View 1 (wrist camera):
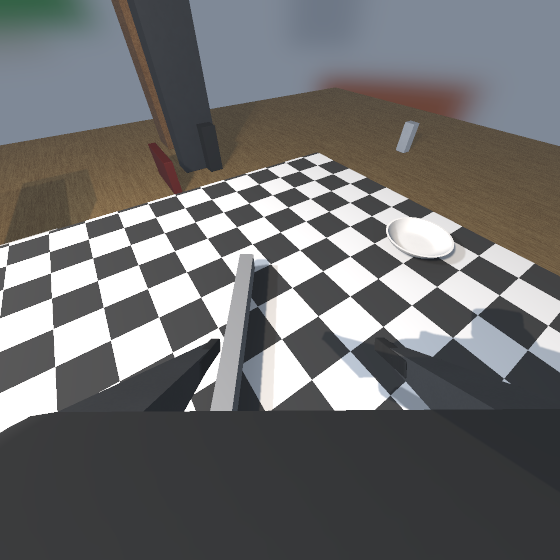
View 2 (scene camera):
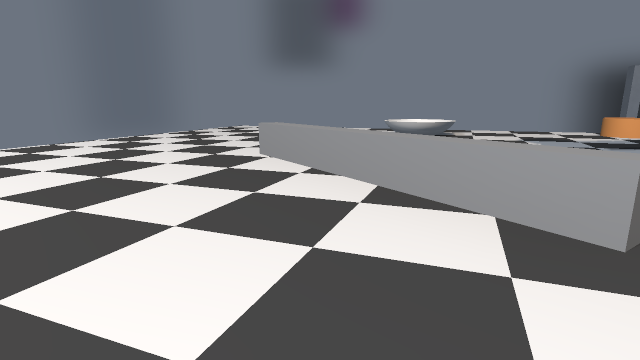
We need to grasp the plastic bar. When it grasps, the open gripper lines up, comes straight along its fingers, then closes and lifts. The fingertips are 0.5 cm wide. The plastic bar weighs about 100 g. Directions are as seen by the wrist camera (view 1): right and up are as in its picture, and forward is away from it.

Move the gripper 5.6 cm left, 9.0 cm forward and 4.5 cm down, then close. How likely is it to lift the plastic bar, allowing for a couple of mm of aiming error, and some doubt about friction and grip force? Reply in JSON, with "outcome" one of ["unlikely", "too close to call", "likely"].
{"outcome": "likely"}

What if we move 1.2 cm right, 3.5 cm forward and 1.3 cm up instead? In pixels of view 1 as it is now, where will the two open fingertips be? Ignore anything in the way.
[248, 314] and [372, 313]

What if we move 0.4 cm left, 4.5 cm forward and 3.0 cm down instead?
[229, 367] and [345, 366]

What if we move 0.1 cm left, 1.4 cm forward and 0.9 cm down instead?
[224, 352] and [363, 351]

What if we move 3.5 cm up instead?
[220, 285] and [374, 284]

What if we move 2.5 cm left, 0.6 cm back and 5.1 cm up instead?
[173, 257] and [334, 256]

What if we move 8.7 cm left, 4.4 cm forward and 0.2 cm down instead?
[122, 332] and [239, 331]

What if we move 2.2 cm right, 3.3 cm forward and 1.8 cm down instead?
[261, 356] and [386, 355]
